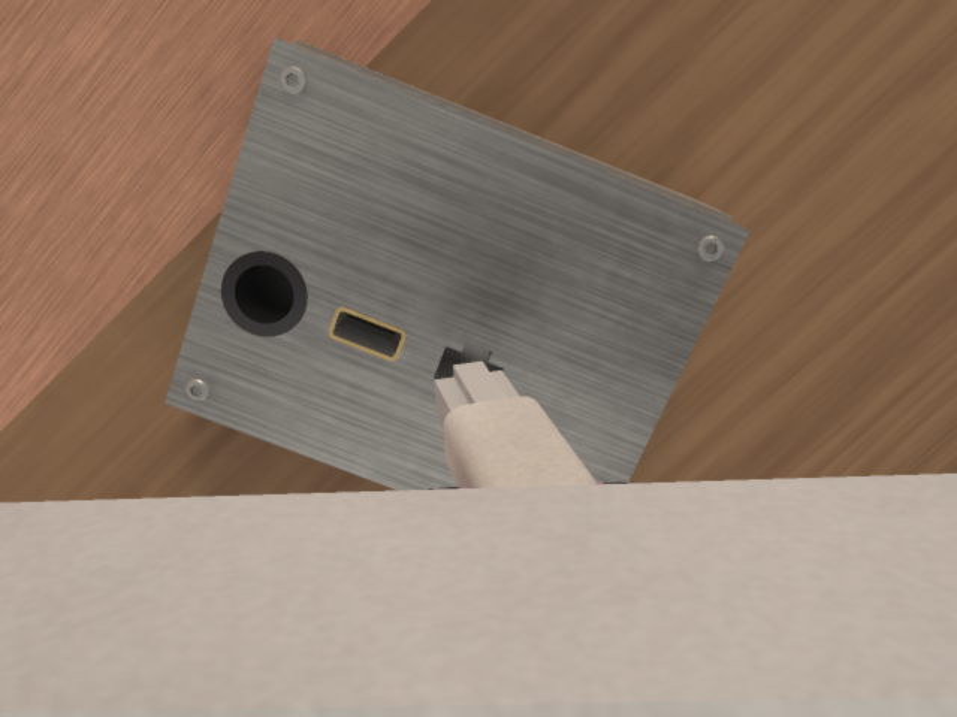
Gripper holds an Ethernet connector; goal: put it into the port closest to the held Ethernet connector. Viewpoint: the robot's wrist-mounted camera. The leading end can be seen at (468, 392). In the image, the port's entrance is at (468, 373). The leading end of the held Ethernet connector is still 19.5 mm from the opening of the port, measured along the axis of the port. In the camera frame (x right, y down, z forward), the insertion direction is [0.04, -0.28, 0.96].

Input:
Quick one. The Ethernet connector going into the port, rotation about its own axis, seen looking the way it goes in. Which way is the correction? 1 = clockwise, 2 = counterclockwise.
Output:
1
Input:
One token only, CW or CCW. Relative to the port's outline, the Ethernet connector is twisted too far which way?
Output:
CCW
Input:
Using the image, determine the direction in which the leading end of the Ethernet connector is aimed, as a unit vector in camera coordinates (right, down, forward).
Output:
[-0.25, -0.38, 0.89]
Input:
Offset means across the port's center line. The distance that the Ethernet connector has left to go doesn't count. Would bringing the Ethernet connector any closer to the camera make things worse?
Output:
Yes
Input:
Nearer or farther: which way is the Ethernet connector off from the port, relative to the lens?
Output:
Nearer
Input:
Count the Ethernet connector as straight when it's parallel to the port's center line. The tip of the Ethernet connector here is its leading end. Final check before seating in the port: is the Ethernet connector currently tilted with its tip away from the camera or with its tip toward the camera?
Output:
It is tilted with its tip 3.6° toward the camera.
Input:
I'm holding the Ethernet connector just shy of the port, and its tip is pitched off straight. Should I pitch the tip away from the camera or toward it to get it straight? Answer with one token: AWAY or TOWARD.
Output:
AWAY
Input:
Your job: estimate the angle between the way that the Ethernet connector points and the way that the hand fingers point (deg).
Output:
18.3
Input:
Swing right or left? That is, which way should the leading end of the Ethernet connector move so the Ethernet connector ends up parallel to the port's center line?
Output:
Right
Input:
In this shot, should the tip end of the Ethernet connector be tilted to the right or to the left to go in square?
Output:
It should be tilted to the right.
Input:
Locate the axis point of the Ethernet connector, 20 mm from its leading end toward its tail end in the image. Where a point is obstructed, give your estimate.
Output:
(501, 447)
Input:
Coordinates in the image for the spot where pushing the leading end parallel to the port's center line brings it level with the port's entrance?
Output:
(474, 359)
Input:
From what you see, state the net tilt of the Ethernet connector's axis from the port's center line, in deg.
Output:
18.3
